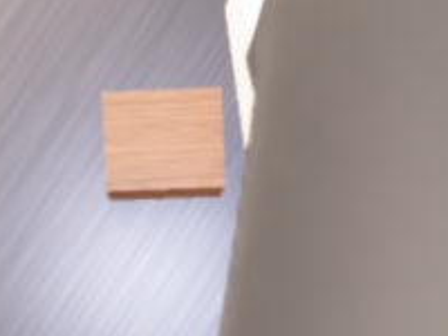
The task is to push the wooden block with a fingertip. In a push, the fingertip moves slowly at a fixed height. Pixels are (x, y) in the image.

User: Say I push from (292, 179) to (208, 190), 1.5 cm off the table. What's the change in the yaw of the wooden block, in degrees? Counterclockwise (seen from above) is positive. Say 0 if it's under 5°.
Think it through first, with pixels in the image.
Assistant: In the image, it goes mostly left.
The center of mass is at (163, 146).
The push's line passes below the center of mass.
Pushing left, below the center of mass, turns it clockwise.
Answer: -9
